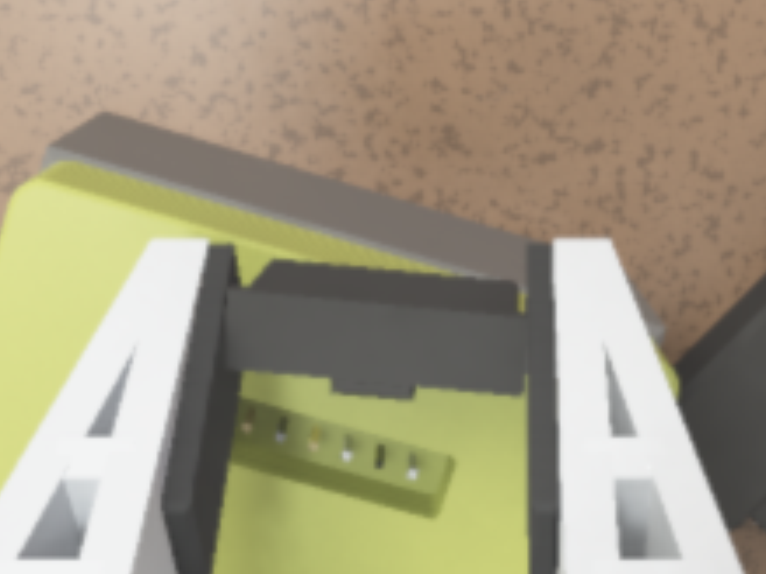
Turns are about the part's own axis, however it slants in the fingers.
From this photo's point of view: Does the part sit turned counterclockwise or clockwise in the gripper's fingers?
clockwise
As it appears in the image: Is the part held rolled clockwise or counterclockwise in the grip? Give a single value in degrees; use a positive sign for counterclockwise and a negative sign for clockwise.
-6
